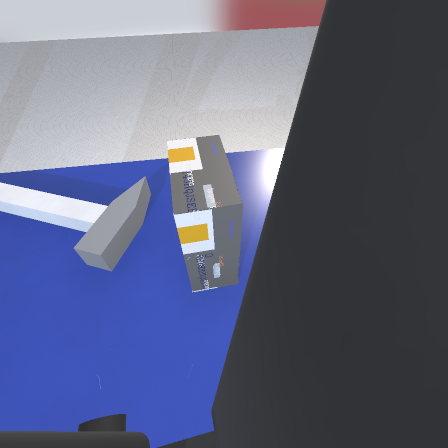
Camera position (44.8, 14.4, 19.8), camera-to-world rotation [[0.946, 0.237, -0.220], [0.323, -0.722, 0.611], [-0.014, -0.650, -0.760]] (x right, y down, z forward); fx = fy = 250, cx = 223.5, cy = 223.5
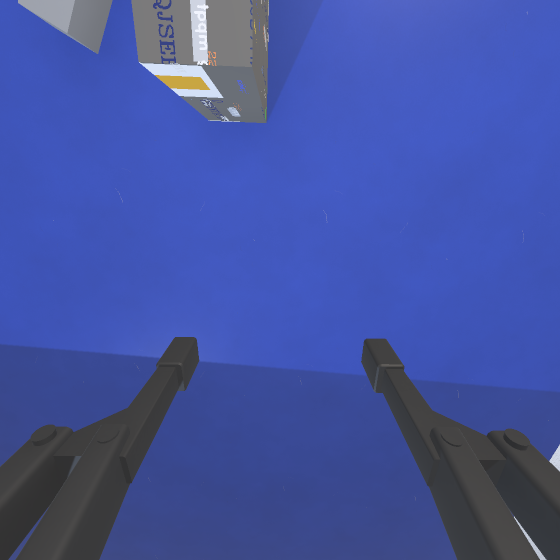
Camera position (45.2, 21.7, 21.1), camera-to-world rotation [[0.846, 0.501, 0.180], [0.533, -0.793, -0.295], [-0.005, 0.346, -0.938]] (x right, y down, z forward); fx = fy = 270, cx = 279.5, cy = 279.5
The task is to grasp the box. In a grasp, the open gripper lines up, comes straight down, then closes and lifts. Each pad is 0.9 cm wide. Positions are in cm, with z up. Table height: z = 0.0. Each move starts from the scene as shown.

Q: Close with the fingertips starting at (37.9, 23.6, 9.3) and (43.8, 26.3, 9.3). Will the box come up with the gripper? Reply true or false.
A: true

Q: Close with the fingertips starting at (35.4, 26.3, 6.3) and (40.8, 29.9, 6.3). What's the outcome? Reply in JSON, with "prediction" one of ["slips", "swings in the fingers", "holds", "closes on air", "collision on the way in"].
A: {"prediction": "holds"}

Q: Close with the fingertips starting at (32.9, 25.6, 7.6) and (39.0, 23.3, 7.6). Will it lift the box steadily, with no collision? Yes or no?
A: No

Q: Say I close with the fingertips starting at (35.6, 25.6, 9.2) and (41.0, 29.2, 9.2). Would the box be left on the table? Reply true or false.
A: false

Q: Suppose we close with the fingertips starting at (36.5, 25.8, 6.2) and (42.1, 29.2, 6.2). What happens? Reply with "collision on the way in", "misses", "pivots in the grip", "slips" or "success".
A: success

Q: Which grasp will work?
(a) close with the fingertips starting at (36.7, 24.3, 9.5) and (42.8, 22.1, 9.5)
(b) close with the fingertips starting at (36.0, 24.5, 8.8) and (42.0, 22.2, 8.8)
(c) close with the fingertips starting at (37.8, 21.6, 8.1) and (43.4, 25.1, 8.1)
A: (c)

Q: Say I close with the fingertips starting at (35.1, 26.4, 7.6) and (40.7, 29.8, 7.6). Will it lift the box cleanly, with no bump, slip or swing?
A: Yes.
